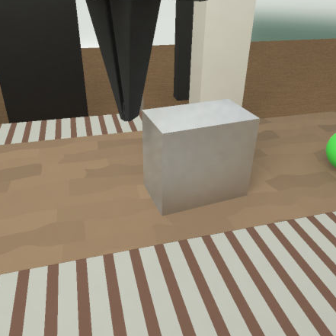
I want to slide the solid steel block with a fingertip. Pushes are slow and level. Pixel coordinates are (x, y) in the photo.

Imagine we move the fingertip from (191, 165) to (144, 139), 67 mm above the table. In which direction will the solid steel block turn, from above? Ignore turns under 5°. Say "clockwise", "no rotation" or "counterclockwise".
clockwise
